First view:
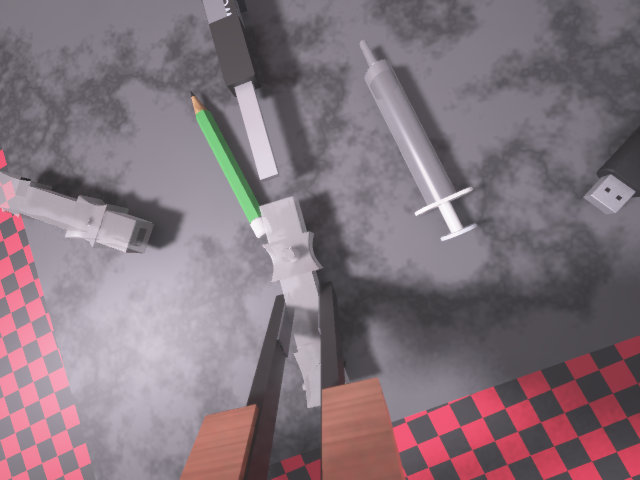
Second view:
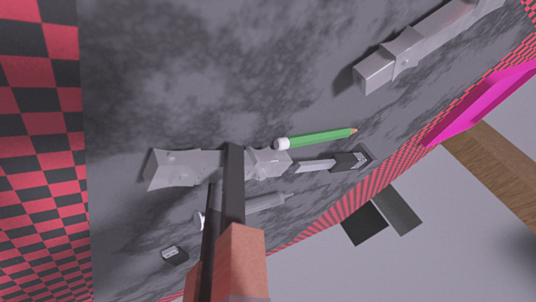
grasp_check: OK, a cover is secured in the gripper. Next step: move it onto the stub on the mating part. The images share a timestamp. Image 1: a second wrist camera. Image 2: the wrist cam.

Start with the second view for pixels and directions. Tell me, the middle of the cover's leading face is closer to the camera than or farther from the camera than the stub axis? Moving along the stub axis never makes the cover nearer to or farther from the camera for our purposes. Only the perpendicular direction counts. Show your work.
The second view: leading end at (282, 162), stub at (296, 167)
The first view: leading end at (279, 203), stub at (270, 178)
Let g be the gap along the axis, d the offset away from the second view's camera, and s the offset downward in the second view
s ≈ -4.3 mm
In the second view it looks 9.4 mm out along the axis: 0.66 g + 0.76 d + 0.01 s = 9.4
In the first view it looks 12.4 mm out along the axis: 0.93 g + 0.13 d - 0.33 s = 12.4
Solving: g = 11.5 mm, d = 2.5 mm
Answer: Farther
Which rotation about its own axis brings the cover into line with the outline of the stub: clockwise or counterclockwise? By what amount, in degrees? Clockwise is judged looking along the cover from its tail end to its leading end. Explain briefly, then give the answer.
Across its leading end, its midline runs from (278, 156) to (286, 169)
Matched to the stub, that would run from (278, 156) to (286, 169)
So it's rolled about 0°
Answer: 0 degrees
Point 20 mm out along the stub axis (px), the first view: (281, 219)
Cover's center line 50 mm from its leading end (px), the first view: (306, 306)
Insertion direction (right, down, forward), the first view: [-0.28, -0.95, 0.10]
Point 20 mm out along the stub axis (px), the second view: (277, 169)
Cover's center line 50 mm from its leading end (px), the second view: (223, 166)
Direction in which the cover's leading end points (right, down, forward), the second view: [0.73, 0.01, 0.69]
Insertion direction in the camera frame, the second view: [0.73, -0.01, 0.68]
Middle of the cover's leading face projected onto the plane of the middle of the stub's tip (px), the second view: (293, 162)
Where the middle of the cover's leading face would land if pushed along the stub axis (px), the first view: (273, 181)
